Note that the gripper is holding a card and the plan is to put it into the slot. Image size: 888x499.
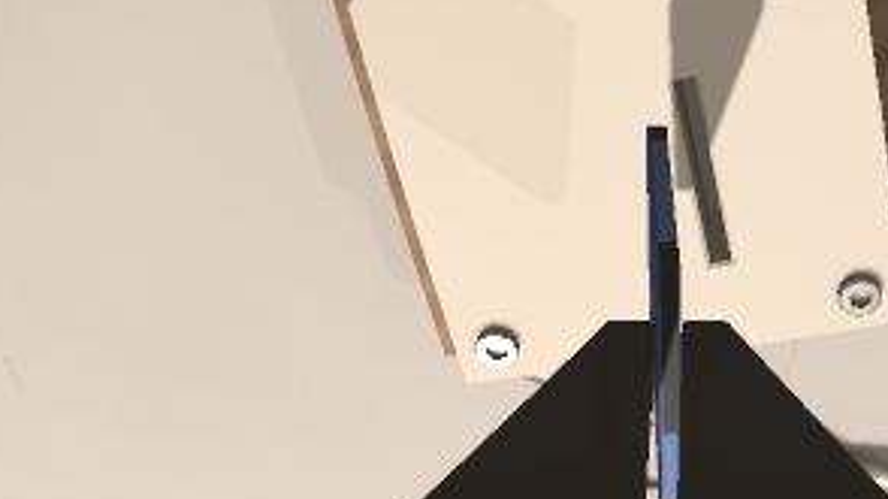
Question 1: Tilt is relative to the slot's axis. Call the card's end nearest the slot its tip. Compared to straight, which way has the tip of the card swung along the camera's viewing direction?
Away from the camera

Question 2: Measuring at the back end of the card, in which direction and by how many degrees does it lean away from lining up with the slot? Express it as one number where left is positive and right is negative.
-3°

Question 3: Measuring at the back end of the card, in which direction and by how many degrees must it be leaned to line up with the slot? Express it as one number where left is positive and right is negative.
+3°

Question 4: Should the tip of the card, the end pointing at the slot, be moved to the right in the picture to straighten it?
Yes

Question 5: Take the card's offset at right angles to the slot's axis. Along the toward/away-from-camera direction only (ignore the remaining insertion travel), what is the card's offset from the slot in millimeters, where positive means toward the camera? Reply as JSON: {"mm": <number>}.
{"mm": 1}

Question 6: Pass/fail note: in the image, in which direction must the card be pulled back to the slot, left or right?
Right

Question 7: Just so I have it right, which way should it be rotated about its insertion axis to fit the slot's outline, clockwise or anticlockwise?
Anticlockwise
